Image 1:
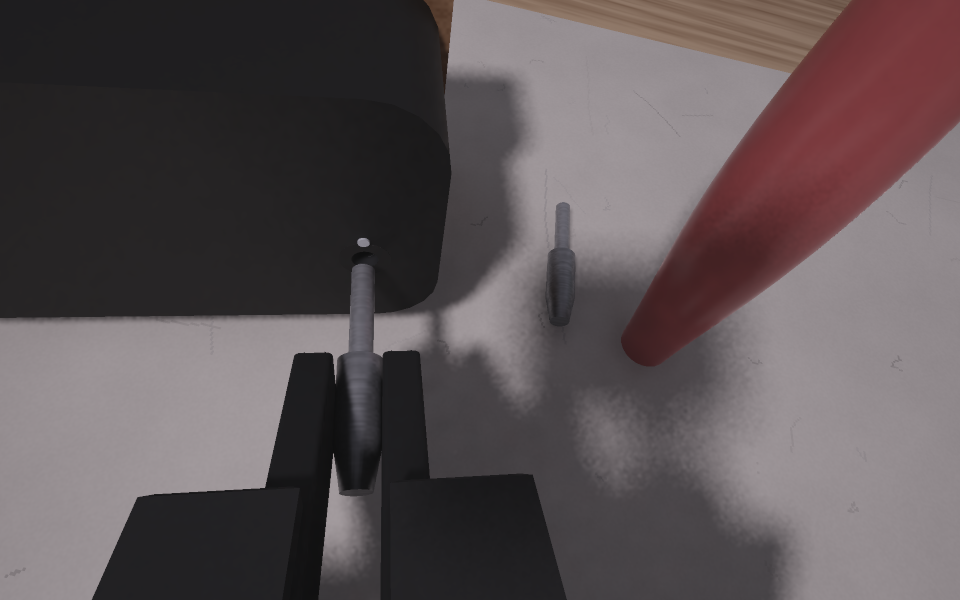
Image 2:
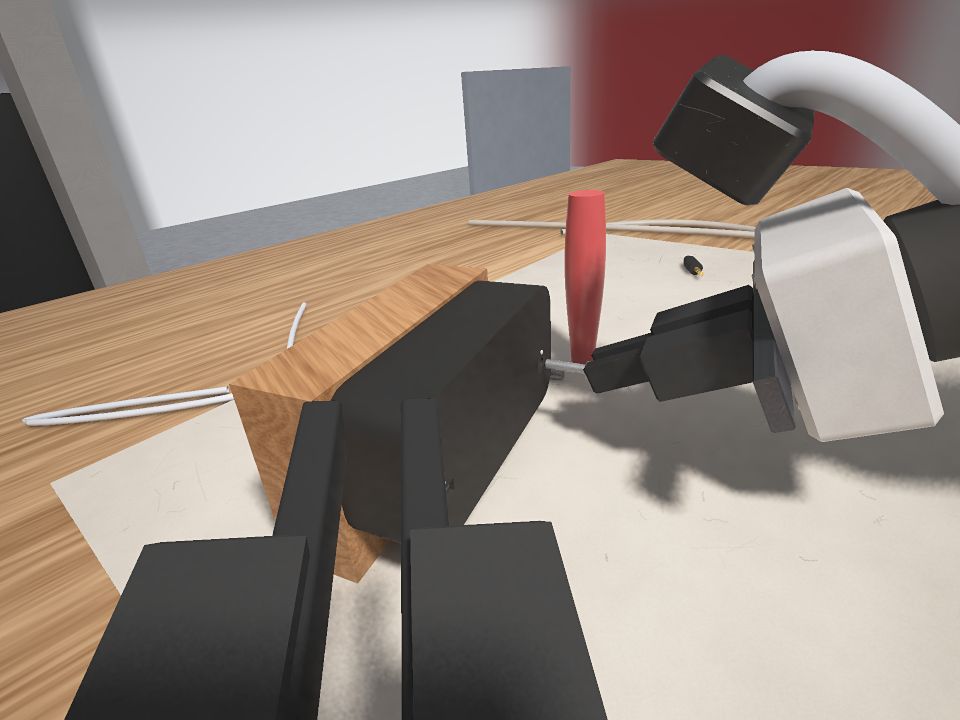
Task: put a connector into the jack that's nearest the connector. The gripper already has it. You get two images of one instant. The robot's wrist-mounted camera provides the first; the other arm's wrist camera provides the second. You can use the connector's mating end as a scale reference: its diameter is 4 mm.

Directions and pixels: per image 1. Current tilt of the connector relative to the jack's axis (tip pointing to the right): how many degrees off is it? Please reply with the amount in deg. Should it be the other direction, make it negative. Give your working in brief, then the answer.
Tip at (363, 267)
30 mm back along its center line: (358, 434)
If it were straight, that would be at (360, 434)
The difference has a component of 2.0 px to the left
At about 6.89 px/mm, that's 2.0 / 6.89 = 0.3 mm
Its back end leans asin(0.3 / 30) = 1° that way, so its tip points to the right
Answer: 1
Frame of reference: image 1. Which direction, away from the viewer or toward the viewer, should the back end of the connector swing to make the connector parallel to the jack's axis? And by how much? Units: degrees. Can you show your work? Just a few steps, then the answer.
If it were straight, the connector would be seen about 55° from end-on
It's seen about 55° from end-on
Its back end leans 55 - 55 = 0°
Answer: 0°
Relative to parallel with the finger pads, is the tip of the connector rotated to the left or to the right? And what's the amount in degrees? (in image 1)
right, 1°
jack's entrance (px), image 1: (365, 259)
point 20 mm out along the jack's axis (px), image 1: (363, 361)
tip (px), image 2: (545, 363)
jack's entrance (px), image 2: (541, 362)
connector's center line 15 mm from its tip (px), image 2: (579, 368)
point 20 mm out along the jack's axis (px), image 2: (587, 369)
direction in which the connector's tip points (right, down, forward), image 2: [-0.90, -0.14, 0.41]
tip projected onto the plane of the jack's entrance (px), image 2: (541, 362)
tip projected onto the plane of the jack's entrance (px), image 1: (363, 258)
